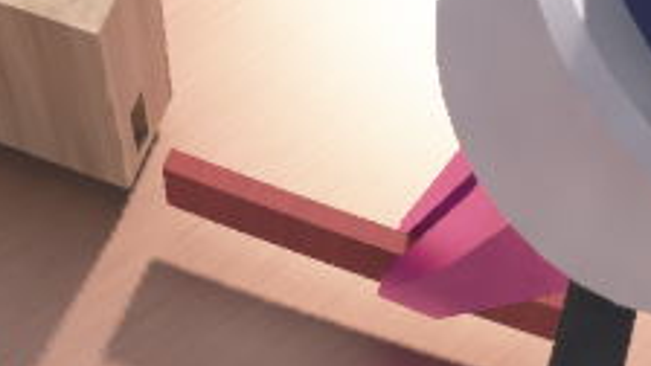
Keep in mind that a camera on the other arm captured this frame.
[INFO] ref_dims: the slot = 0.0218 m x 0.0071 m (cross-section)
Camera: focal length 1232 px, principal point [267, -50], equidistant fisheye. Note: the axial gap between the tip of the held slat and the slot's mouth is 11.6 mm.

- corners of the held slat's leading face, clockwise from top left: [171, 147], [175, 185], [166, 204], [161, 167]

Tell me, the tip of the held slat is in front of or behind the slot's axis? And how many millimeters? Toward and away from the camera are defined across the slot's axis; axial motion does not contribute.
Hard to tell from this view: probably between 10.0 mm in front and 2.0 mm behind. I'd look again from closer, or from another side.

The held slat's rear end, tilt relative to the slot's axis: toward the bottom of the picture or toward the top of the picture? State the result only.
down

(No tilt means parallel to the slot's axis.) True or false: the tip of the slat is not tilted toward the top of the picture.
False
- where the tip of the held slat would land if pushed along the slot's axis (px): [123, 160]
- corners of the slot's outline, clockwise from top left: [142, 89], [149, 133], [137, 157], [129, 114]
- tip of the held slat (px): [168, 176]
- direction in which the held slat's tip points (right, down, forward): [-0.93, -0.31, 0.20]
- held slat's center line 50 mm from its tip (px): [372, 251]
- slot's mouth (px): [139, 124]
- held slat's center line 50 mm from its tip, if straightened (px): [374, 245]
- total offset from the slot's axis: 10.1 mm
